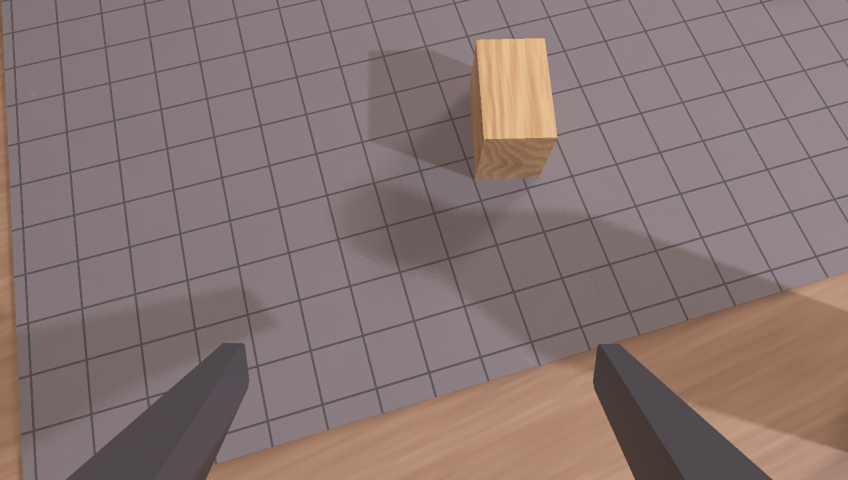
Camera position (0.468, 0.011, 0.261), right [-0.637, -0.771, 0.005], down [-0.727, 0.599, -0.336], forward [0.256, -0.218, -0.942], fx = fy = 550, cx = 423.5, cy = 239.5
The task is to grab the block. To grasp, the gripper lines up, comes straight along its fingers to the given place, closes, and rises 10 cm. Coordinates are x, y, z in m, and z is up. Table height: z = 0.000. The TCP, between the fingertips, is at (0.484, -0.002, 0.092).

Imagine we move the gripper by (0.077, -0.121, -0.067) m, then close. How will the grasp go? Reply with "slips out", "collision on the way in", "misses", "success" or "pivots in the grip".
success

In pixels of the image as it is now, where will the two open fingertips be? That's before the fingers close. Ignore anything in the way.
(404, 102) and (614, 103)

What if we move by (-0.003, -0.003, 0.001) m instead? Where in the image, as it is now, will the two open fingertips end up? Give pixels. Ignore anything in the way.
(260, 364) and (610, 365)

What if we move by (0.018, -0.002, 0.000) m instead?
(220, 314) and (558, 315)

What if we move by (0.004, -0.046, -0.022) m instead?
(365, 278) and (657, 279)
